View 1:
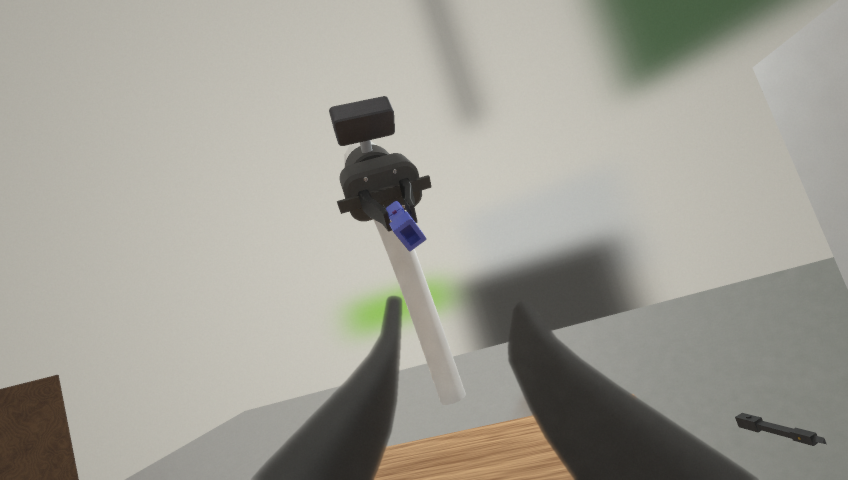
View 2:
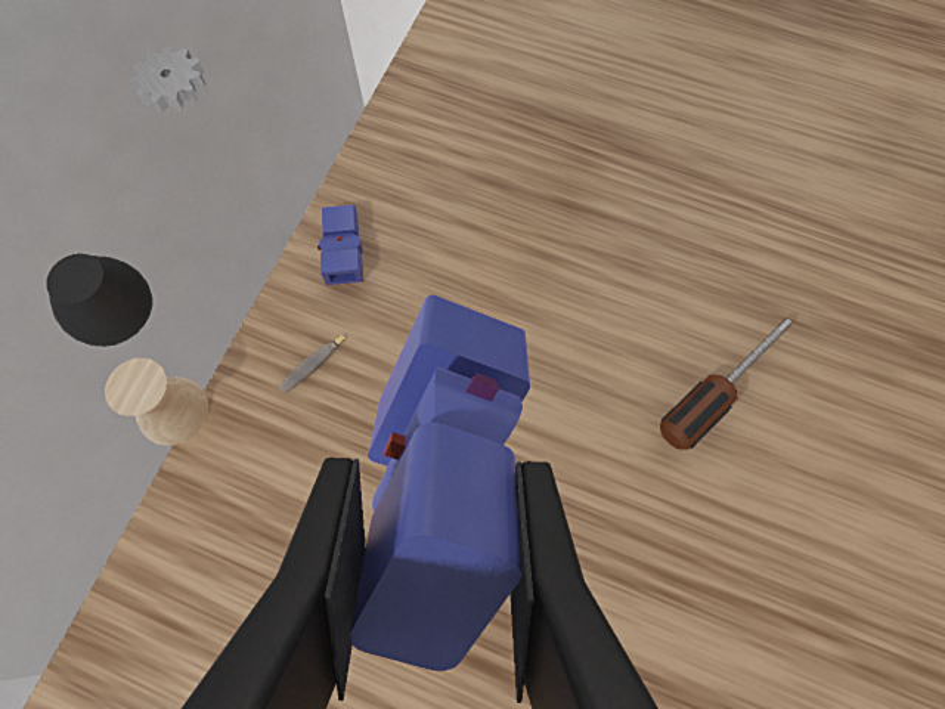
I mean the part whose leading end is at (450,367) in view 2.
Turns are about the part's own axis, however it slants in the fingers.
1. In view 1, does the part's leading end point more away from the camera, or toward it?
toward
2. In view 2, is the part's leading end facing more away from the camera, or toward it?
away
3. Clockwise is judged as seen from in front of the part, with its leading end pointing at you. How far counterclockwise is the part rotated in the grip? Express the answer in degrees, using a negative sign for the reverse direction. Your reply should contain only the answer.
22.0
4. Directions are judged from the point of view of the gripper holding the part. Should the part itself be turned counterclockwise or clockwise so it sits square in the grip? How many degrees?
counterclockwise, 22.0 deg
